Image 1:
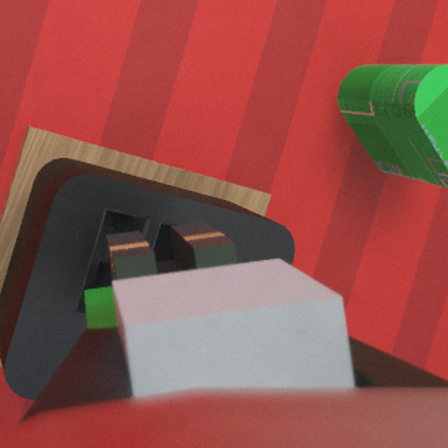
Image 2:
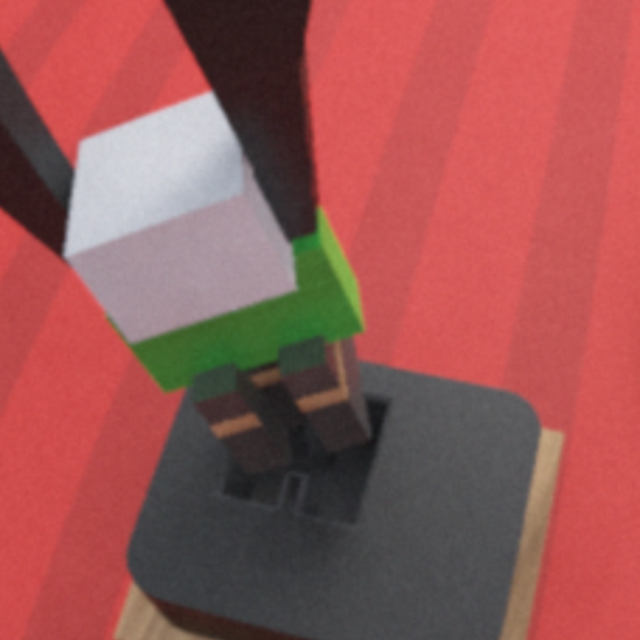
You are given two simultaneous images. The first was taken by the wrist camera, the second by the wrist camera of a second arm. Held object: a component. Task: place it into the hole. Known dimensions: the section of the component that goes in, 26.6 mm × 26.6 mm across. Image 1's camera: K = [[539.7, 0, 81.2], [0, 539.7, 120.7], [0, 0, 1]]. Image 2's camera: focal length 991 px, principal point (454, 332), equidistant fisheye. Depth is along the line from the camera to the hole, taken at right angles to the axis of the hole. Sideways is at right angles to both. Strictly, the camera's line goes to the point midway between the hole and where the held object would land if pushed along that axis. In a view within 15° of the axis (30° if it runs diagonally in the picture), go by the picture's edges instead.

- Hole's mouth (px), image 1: (140, 272)
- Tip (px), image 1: (160, 276)
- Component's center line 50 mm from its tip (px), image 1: (208, 353)
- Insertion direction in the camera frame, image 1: [-0.27, -0.10, 0.96]
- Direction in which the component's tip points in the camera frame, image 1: [-0.02, 0.02, 1.00]
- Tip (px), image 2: (304, 408)
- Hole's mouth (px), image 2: (305, 446)
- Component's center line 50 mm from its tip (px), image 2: (206, 251)
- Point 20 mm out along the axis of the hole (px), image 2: (295, 403)
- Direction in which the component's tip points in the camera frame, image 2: [0.23, 0.60, 0.77]
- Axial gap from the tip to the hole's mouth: 11.9 mm
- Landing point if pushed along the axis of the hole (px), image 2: (310, 433)
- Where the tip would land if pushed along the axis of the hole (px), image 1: (143, 261)
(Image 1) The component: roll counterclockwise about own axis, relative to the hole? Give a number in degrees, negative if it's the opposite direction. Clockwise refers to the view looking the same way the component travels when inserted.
24
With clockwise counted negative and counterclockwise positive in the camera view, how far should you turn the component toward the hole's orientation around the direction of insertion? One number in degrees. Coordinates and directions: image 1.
-24°
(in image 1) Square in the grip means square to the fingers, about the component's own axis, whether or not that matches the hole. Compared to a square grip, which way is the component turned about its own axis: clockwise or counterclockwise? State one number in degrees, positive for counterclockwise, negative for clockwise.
8
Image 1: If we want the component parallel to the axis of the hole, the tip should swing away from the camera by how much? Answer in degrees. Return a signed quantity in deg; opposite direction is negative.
-15
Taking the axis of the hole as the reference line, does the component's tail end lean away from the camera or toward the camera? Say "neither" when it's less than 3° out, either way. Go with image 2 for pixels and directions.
Away
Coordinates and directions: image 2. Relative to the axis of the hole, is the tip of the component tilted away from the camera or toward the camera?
Toward
